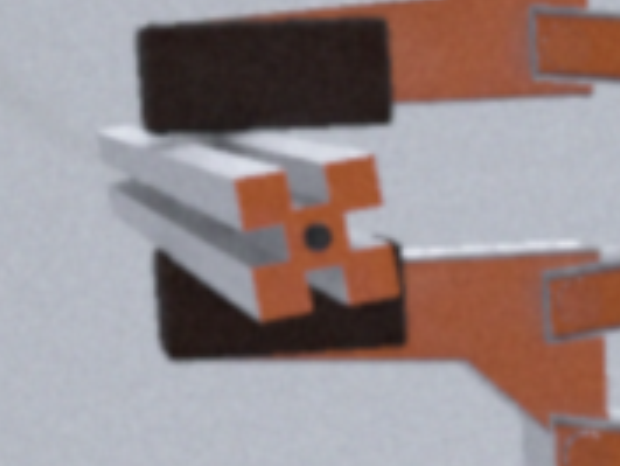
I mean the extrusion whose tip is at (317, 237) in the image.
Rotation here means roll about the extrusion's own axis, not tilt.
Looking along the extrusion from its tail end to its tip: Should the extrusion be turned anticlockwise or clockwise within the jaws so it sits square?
anticlockwise

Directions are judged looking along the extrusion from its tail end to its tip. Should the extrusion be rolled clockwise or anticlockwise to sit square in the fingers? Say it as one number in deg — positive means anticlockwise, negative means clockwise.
+7

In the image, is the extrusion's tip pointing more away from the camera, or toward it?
toward

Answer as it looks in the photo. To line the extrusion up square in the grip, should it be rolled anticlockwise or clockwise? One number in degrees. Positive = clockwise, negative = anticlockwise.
+7

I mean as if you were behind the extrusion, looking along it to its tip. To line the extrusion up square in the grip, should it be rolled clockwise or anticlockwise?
anticlockwise
